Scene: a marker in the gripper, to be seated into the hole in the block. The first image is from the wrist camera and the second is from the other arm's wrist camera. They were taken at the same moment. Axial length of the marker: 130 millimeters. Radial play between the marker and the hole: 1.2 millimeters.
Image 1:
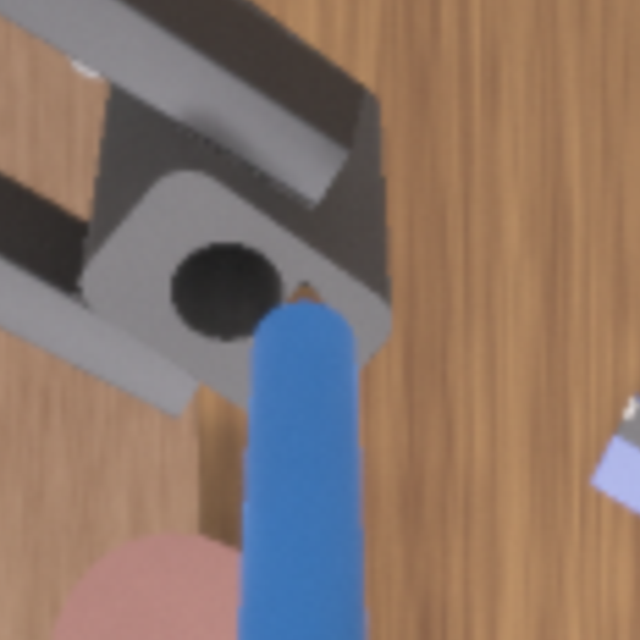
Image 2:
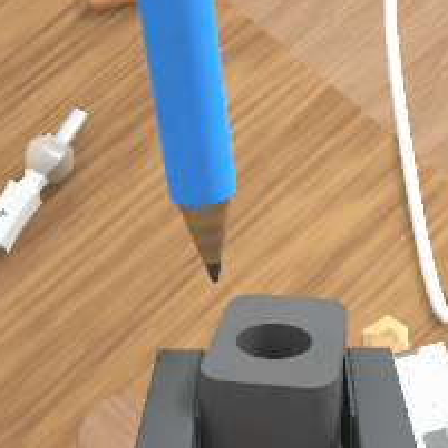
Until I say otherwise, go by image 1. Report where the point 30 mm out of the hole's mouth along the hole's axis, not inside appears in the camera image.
(220, 433)
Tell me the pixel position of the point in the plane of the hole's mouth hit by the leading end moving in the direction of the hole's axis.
(304, 243)
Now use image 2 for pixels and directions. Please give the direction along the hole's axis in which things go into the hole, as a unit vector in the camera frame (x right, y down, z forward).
[0.00, 0.89, 0.45]
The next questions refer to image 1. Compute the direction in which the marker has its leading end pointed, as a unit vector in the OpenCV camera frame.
[0.02, -0.57, 0.82]
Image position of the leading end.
(305, 285)
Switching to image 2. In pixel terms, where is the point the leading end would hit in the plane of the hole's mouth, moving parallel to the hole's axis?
(216, 328)
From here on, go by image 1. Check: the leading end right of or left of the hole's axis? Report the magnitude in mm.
right, 9.3 mm
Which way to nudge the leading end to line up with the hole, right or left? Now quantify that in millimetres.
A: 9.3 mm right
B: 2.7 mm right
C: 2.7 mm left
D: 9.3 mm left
D
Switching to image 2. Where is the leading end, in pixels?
(215, 281)
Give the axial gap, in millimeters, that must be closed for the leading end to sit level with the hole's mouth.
9.6 mm
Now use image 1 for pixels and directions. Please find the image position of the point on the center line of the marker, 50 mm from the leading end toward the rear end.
(302, 494)
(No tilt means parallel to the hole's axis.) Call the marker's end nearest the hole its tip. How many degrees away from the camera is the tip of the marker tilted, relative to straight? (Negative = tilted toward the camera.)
7°
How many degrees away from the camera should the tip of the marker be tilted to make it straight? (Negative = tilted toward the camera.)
-7°
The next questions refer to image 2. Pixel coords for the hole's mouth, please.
(273, 340)
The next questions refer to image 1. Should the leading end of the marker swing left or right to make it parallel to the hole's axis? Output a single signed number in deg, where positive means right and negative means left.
-1
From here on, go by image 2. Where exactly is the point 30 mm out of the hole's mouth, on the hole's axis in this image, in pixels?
(275, 180)
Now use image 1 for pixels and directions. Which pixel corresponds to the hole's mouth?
(227, 292)
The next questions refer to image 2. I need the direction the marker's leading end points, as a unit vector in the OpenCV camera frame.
[0.10, 0.86, 0.50]
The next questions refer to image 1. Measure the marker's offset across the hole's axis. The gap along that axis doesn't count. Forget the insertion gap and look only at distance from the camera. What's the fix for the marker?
Move it away from the camera.
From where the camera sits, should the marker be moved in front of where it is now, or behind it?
behind
